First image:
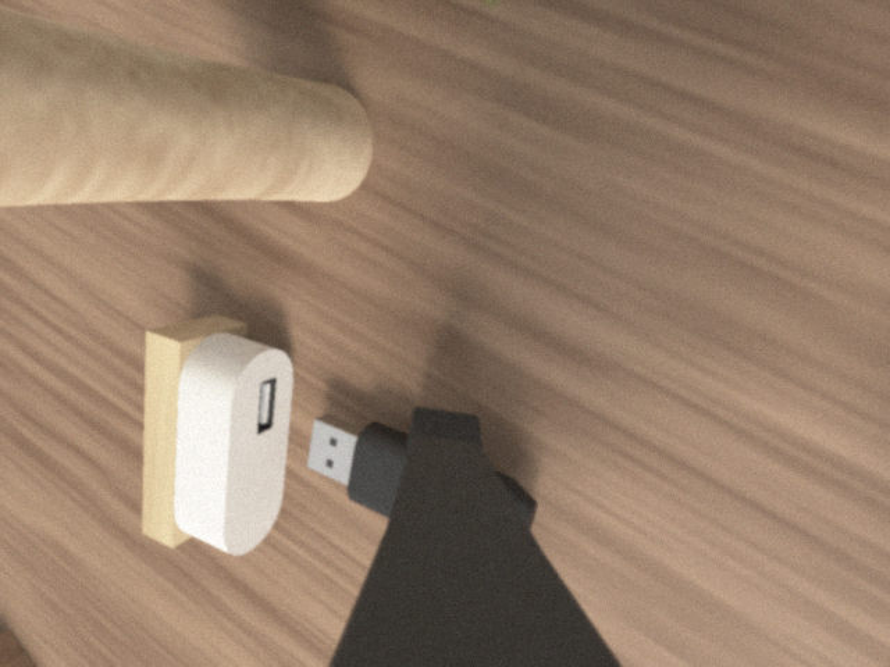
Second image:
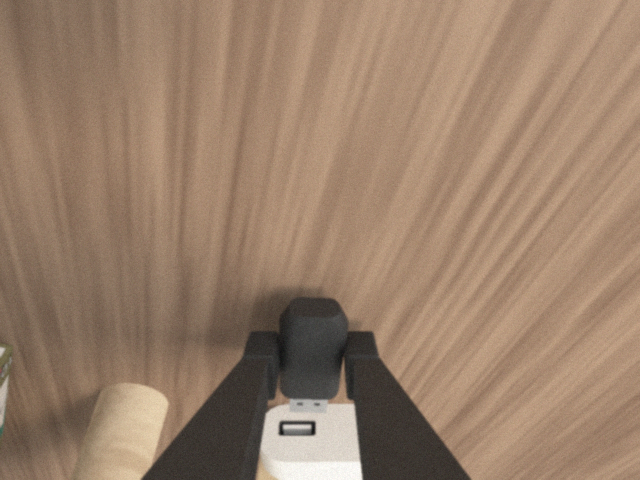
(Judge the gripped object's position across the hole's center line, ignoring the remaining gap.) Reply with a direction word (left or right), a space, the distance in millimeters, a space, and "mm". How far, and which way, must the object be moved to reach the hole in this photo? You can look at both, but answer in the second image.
left 4 mm
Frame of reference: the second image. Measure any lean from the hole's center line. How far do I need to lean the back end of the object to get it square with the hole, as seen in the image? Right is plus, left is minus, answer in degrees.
-3°
